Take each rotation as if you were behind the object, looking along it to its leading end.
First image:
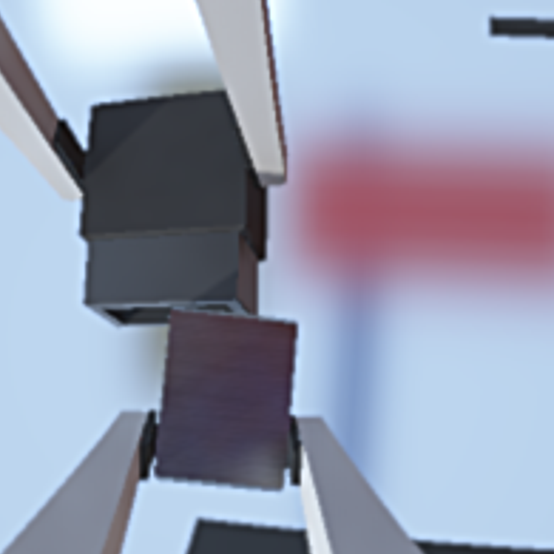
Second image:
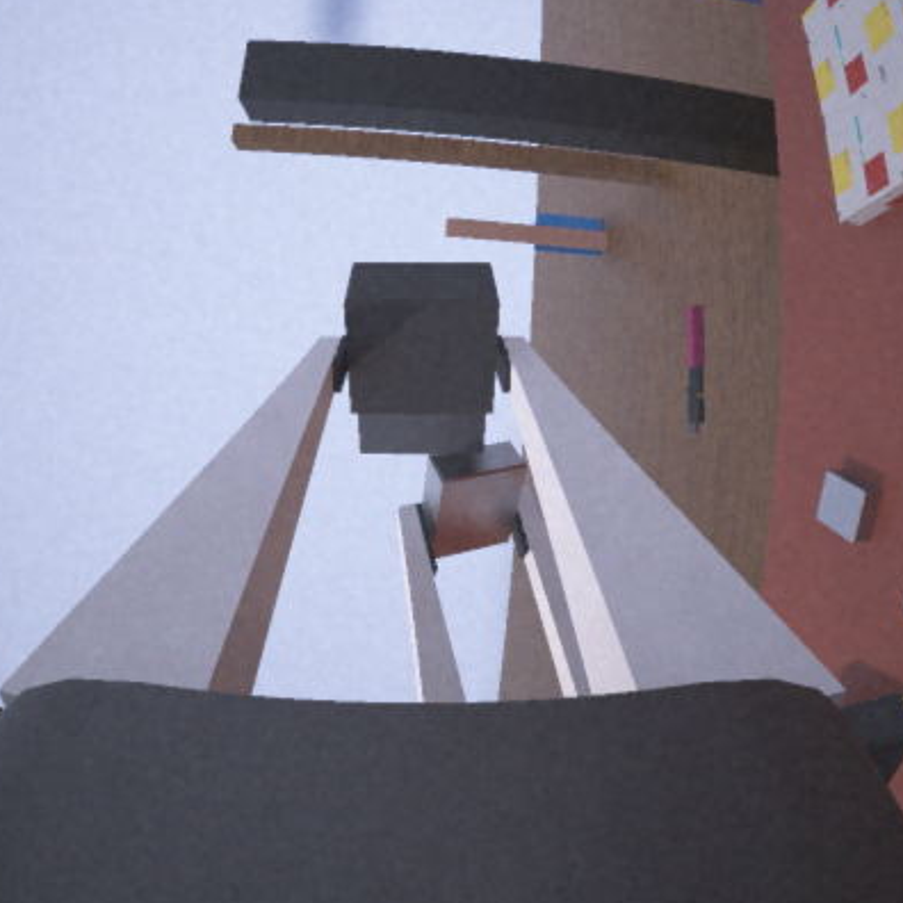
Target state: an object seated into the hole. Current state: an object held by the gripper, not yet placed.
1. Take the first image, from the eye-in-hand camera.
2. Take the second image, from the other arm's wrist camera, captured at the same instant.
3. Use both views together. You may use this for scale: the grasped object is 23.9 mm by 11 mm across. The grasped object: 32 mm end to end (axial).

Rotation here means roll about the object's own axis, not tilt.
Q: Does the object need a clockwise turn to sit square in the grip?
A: no
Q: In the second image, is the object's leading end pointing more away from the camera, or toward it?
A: toward
